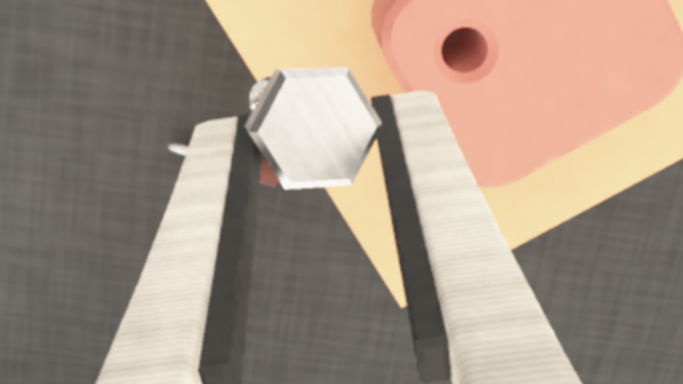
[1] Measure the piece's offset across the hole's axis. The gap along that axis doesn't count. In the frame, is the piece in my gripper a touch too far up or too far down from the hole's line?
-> down
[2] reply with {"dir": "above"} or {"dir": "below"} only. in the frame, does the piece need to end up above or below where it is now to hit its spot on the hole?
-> {"dir": "above"}
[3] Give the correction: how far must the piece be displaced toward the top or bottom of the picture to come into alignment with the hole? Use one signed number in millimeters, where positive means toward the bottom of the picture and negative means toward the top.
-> -5.1 mm
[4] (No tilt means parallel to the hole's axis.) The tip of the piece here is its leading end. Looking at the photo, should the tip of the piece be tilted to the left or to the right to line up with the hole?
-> To the right.
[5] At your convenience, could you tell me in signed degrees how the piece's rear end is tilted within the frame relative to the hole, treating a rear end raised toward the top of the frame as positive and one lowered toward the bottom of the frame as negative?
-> +10°
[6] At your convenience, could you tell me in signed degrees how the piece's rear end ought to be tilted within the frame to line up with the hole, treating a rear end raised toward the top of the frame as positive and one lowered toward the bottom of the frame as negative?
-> -10°
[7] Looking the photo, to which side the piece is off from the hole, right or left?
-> Left
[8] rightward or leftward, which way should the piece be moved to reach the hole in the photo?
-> rightward
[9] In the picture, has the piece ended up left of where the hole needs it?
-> Yes
